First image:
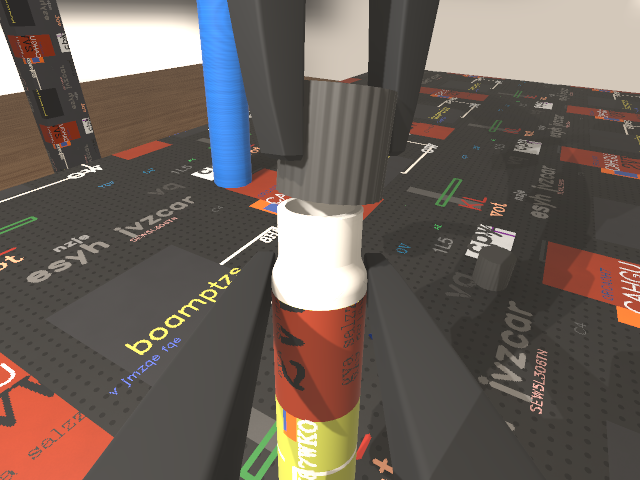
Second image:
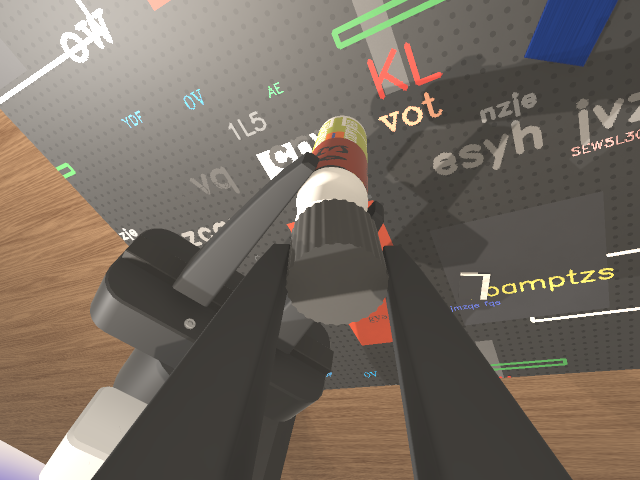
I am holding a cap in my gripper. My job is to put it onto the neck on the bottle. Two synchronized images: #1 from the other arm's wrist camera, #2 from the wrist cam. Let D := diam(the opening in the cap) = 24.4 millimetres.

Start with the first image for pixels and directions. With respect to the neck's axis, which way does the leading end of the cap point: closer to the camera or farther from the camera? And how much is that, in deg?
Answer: closer, 3 deg
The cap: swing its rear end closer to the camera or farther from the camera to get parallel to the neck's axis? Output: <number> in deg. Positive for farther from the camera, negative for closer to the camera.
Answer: -3
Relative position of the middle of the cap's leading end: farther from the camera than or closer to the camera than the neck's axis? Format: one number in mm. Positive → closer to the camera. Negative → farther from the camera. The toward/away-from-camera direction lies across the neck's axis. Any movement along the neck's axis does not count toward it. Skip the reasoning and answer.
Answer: -1
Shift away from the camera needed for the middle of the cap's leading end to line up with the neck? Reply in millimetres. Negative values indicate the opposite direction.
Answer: -1
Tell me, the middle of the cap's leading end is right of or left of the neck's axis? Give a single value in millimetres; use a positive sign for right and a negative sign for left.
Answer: 2
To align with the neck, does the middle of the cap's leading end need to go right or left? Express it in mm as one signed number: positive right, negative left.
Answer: -2
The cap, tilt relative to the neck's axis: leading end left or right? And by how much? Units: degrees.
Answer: left, 5 deg
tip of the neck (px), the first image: (320, 205)
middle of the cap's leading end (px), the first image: (329, 192)
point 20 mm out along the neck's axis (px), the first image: (321, 129)
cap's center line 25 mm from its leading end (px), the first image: (339, 95)
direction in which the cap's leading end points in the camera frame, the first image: [-0.09, 0.94, 0.32]
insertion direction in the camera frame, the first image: [-0.01, 0.93, 0.37]
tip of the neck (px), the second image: (327, 231)
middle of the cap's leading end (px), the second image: (334, 237)
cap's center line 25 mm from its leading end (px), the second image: (337, 282)
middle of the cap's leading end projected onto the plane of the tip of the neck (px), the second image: (334, 232)
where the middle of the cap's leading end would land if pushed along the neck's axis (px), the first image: (328, 204)
